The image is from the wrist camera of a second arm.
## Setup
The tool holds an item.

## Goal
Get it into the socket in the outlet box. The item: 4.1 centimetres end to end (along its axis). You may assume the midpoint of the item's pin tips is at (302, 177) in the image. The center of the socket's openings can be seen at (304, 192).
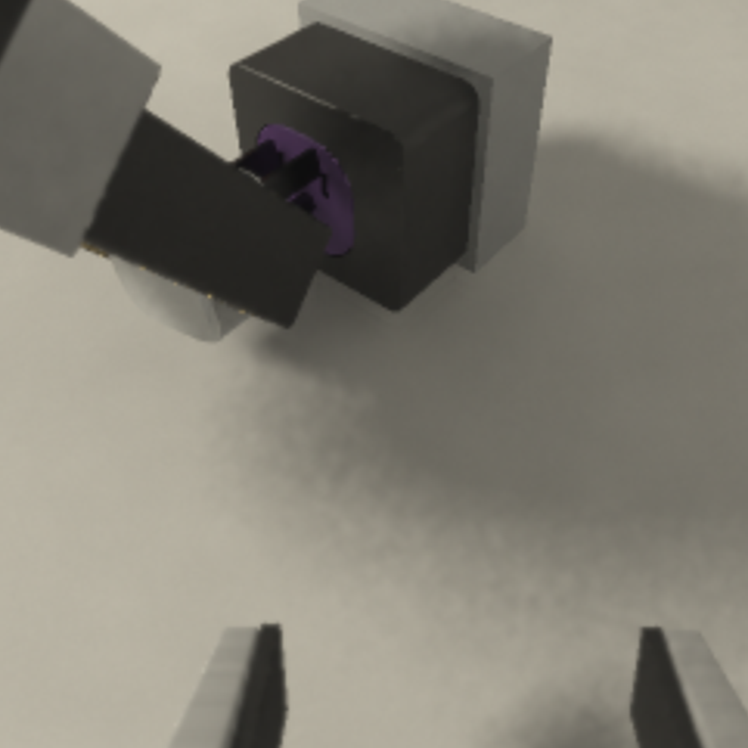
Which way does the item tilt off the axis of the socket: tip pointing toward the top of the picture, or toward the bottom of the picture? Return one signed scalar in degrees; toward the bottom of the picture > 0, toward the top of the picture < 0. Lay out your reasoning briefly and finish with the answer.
Tip at (302, 177)
30 mm back along its center line: (196, 247)
If it were straight, that would be at (196, 247)
The difference has a component of 0.0 px toward the bottom of the picture
At about 5.23 px/mm, that's 0.0 / 5.23 = 0.0 mm
Its rear end leans asin(0.0 / 30) = 0° that way
Final answer: 0
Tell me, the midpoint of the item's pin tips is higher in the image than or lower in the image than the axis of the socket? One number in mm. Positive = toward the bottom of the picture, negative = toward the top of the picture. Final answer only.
-3.0
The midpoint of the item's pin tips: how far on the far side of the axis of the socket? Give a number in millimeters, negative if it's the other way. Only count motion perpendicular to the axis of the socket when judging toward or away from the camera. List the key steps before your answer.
Tip at (302, 177), socket at (304, 192)
Gap along the axis ≈ 1.0 mm
Pushed straight in, it lands at (306, 175)
Its miss has a component of 11.4 px to the near side
Scale that way ≈ 2.54 px/mm
Offset = 11.4 / 2.54 = 4.5 mm
Final answer: -4.5
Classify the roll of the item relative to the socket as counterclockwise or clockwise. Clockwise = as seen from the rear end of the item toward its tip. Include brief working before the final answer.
Across its tip, its midline runs from (293, 142) to (311, 209)
Matched to the socket, that would run from (299, 145) to (305, 207)
So it's rolled about 14° counterclockwise
Final answer: Counterclockwise
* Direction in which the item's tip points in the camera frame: [0.60, -0.54, 0.59]
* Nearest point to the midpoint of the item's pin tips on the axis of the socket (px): (301, 195)
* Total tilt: 0°
